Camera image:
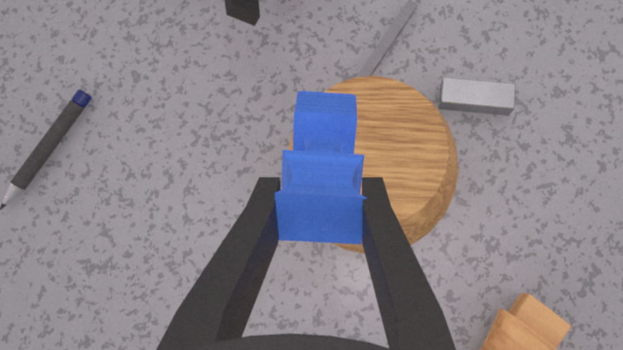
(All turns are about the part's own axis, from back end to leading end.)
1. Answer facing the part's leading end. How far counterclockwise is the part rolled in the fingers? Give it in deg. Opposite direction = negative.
5

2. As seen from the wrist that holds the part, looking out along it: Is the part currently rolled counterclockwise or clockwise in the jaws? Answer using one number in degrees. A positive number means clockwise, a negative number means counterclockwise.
5

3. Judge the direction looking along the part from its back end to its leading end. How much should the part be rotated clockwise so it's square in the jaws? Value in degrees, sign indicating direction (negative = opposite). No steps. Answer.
-5

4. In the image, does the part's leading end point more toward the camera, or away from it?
Away

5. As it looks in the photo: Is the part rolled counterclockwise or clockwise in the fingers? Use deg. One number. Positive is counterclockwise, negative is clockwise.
-5
